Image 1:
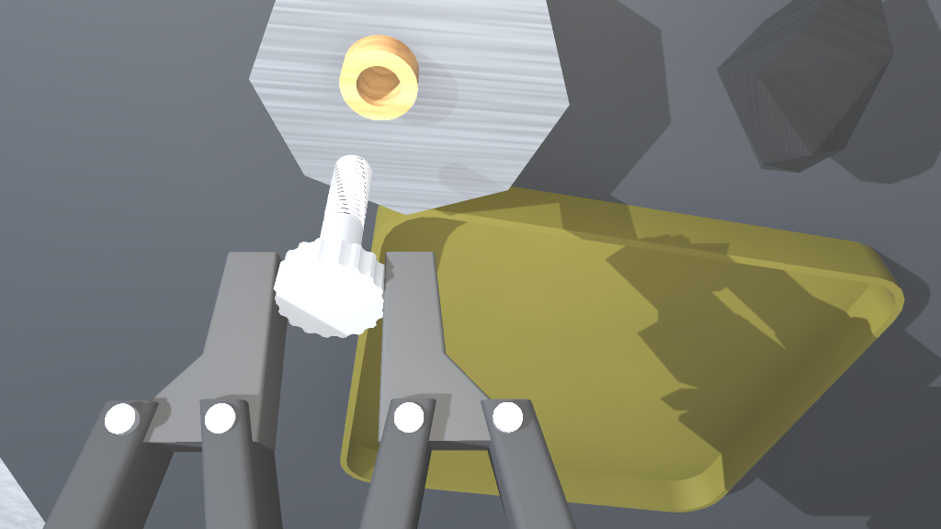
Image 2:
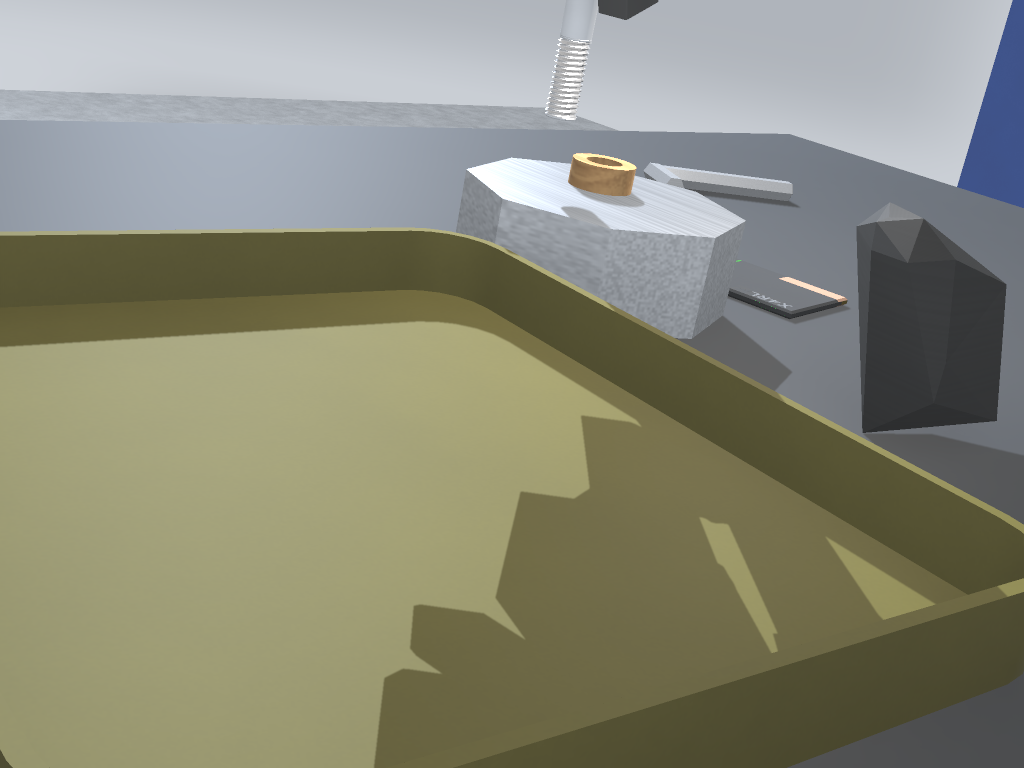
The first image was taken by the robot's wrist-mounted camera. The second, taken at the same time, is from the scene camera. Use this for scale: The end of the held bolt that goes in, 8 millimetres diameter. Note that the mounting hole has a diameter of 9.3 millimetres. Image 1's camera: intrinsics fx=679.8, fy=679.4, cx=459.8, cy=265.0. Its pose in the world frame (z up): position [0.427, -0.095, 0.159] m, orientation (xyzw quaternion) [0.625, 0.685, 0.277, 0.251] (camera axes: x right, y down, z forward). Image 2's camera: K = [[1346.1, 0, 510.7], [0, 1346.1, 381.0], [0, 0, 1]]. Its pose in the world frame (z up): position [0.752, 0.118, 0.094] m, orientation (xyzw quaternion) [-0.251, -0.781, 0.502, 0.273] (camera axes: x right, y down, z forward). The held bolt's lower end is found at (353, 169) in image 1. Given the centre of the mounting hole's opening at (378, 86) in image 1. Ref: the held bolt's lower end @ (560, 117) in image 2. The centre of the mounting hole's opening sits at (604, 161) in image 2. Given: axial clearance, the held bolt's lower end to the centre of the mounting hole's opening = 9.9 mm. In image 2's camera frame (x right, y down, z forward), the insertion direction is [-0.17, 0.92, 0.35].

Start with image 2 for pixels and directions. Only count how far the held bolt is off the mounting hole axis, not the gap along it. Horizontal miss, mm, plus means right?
-13 mm
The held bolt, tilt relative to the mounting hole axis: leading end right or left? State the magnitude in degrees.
0°
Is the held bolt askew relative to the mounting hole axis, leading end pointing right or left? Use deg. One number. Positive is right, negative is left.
0
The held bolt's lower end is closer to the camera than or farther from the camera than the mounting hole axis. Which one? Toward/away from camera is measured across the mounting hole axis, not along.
Closer
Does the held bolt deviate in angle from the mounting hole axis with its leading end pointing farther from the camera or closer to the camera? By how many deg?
0°
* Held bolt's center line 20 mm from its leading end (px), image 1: (342, 231)
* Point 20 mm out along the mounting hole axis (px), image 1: (369, 140)
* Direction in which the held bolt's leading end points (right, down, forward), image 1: [-0.01, -0.70, 0.72]
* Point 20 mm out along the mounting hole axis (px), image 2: (620, 81)
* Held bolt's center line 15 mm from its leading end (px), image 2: (572, 55)
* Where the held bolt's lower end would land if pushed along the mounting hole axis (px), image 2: (552, 157)
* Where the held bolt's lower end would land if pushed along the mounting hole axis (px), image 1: (358, 142)
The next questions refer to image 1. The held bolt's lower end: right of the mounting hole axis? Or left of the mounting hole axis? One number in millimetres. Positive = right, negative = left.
-2
